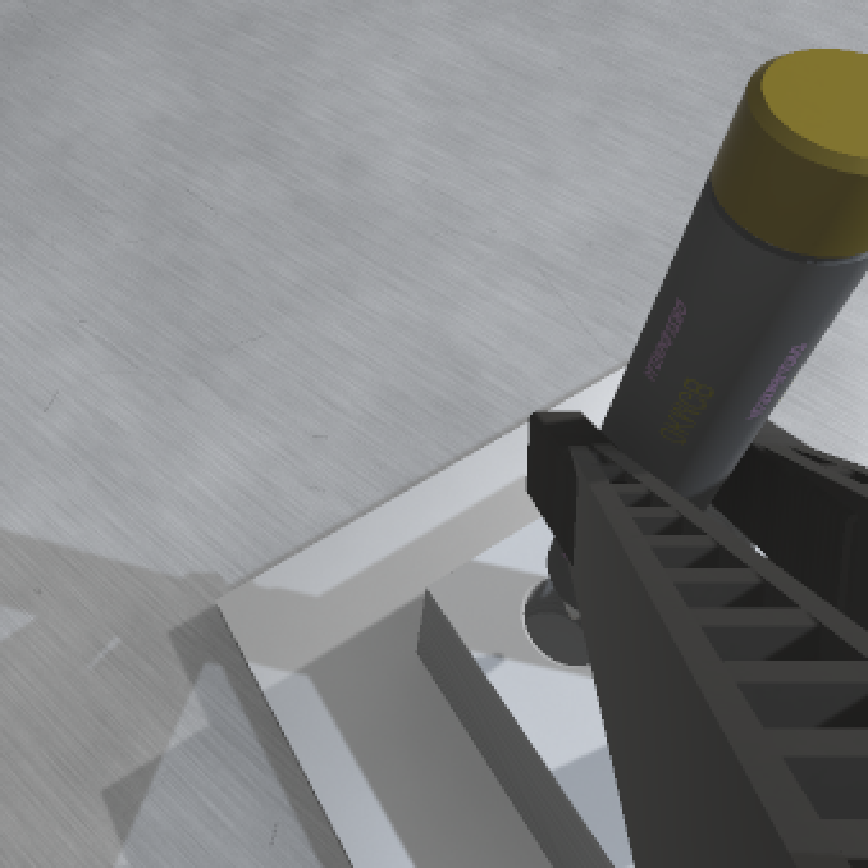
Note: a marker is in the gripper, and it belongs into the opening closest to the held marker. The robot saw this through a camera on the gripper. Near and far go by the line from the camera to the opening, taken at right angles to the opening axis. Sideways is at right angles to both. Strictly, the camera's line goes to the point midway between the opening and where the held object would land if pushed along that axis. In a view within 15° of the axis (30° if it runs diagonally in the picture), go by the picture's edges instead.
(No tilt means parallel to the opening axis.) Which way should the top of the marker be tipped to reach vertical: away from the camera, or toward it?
toward
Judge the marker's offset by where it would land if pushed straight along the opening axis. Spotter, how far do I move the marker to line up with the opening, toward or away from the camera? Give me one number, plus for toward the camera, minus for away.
-2.8 mm
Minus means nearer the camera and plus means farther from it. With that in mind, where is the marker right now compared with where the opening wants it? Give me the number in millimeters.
-2.8 mm
